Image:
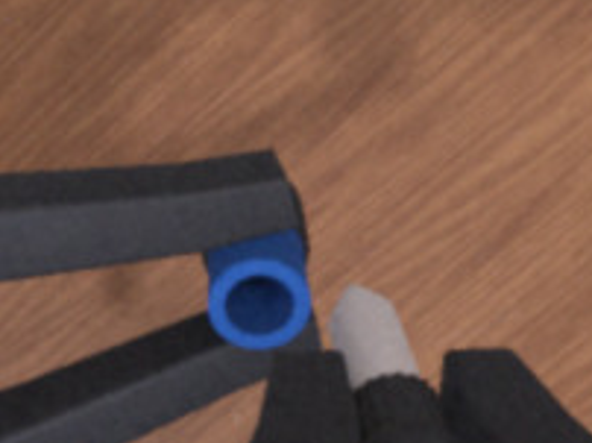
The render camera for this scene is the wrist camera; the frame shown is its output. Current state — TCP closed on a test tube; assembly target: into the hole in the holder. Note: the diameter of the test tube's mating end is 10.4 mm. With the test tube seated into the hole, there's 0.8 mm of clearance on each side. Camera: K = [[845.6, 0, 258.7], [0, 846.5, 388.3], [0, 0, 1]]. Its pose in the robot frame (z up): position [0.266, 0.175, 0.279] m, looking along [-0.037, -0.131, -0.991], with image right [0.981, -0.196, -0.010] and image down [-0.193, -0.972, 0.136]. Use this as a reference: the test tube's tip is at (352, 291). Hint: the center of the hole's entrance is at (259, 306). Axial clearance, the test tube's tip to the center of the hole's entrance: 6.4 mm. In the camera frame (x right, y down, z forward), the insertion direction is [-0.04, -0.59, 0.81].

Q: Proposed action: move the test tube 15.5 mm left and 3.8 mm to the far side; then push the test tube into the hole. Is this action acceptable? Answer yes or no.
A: Yes. It's already straight, so go ahead.
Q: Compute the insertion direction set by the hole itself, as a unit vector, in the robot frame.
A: [0.05, 0.47, -0.88]
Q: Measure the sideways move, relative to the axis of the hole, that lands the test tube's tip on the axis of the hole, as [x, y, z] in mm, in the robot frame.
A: [-15.5, -2.8, -2.4]
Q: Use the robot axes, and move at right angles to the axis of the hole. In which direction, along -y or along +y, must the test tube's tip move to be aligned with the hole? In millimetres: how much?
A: -y, 2.8 mm
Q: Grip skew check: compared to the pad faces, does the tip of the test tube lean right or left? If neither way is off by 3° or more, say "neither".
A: Left
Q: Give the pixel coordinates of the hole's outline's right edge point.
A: (294, 301)
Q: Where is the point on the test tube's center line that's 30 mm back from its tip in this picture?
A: (389, 406)
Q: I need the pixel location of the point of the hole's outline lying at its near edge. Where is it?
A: (253, 276)
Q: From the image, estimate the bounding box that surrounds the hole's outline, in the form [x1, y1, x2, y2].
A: [225, 276, 294, 336]
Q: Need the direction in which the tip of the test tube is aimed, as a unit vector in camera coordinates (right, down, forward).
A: [-0.07, -0.60, 0.80]
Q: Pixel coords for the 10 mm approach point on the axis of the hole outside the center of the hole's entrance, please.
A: (262, 338)
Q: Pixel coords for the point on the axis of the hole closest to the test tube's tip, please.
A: (261, 326)
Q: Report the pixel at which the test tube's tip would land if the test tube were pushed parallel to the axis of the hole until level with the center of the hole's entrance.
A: (347, 272)
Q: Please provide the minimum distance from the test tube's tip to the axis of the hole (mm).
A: 16.0 mm
